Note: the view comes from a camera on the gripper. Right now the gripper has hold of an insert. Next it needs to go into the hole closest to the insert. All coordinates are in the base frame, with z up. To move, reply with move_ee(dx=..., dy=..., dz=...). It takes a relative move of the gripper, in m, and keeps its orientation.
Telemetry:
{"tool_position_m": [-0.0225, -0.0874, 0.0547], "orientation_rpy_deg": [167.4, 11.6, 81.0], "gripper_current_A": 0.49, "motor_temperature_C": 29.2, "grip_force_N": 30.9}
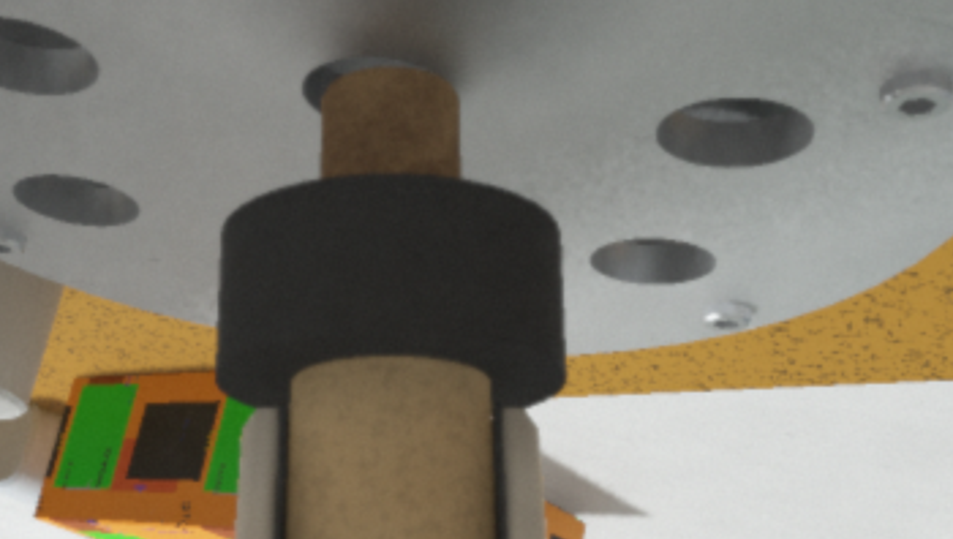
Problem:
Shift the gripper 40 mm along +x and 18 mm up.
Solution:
move_ee(dx=0.0400, dy=0.0000, dz=0.0180)
